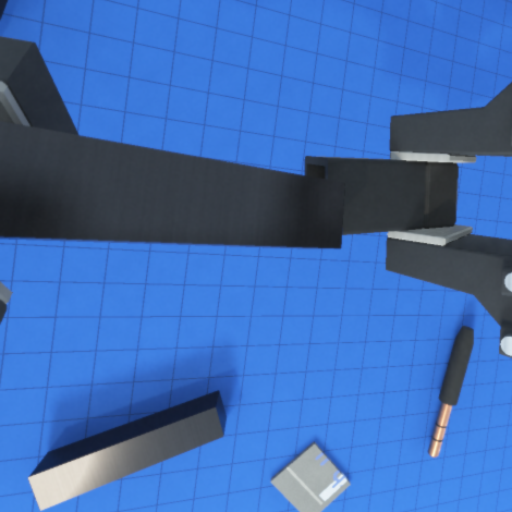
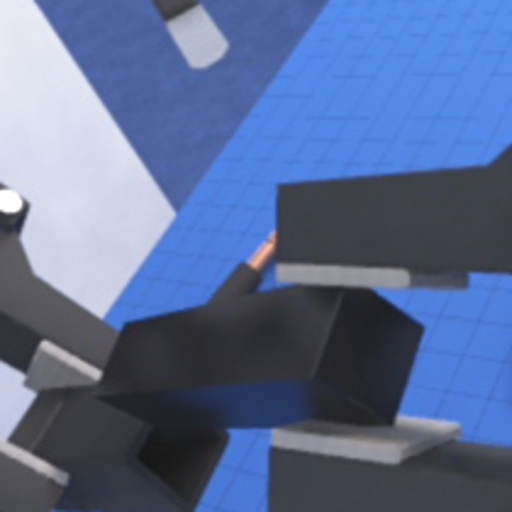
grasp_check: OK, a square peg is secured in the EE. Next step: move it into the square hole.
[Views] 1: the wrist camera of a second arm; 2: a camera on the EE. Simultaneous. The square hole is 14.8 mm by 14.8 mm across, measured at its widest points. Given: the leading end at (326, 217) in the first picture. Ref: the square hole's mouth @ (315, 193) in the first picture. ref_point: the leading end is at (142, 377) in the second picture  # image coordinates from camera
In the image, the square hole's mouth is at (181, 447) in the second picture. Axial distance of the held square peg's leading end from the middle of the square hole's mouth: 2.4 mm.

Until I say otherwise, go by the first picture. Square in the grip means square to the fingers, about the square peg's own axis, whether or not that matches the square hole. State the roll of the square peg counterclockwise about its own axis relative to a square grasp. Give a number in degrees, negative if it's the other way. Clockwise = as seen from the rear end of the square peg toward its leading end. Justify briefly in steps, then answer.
Across its leading end, its midline runs from (324, 248) to (328, 186)
Square in the fingers, that would run from (332, 245) to (320, 191)
So it's rolled about 28° clockwise
Answer: -28
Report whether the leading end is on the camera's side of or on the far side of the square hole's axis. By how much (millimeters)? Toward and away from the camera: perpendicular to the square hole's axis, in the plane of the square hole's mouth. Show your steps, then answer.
The first picture: leading end at (326, 217), square hole at (315, 193)
The second picture: leading end at (142, 377), square hole at (181, 447)
Let g be the gap along the axis, d the offset away from the first picture's camera, and s the offset downward in the first picture
s ≈ 5.6 mm
In the first picture it looks -2.2 mm out along the axis: 0.95 g + 0.3 d - 0.01 s = -2.2
In the second picture it looks -12.1 mm across the axis (down is positive): 0.48 d - 0.88 s = -12.1
Solving: g = 2.5 mm, d = -14.9 mm
Answer: Camera's side, 14.9 mm
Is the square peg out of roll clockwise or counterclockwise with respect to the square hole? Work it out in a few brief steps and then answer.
Across its leading end, its midline runs from (324, 248) to (328, 186)
Matched to the square hole, that would run from (320, 248) to (331, 186)
So it's rolled about 12° counterclockwise
Answer: Counterclockwise
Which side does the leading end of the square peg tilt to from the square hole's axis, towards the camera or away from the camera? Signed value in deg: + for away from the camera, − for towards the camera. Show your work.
If it were straight, the square peg would be seen about 71° from end-on
It's seen about 59° from end-on
Its rear end leans 71 - 59 = 12° towards the camera, so its leading end points away from the camera
Answer: 12
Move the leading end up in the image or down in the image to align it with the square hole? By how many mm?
Up, 5.6 mm
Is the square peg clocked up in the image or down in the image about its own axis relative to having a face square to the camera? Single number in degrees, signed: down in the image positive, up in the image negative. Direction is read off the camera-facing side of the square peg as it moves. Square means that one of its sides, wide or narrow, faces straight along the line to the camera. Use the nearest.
-6
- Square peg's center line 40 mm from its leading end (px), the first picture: (84, 193)
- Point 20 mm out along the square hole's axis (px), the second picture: (264, 444)
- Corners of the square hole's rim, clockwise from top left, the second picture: (173, 389), (221, 437), (188, 503), (135, 457)
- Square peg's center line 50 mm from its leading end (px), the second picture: (319, 356)
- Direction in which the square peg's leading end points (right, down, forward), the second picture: [-0.66, 0.04, 0.75]
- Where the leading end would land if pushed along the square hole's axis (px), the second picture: (133, 377)
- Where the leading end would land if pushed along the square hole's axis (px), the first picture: (336, 216)
